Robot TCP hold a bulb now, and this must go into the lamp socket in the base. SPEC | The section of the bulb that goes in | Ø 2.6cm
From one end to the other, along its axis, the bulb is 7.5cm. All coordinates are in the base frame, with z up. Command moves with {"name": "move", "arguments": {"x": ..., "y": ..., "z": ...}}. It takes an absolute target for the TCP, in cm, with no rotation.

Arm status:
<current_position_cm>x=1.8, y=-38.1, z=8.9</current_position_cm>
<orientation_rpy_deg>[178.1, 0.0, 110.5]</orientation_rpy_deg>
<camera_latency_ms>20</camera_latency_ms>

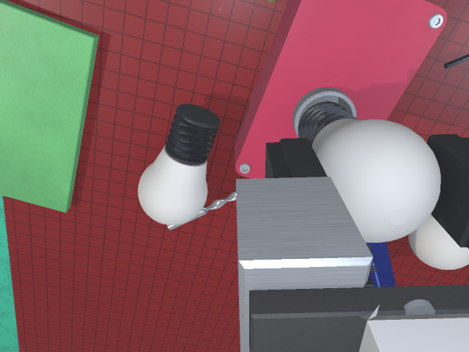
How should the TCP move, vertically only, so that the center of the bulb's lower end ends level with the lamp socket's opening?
{"name": "move", "arguments": {"x": 1.8, "y": -38.1, "z": 8.5}}
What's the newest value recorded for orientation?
[178.1, 0.0, 110.5]
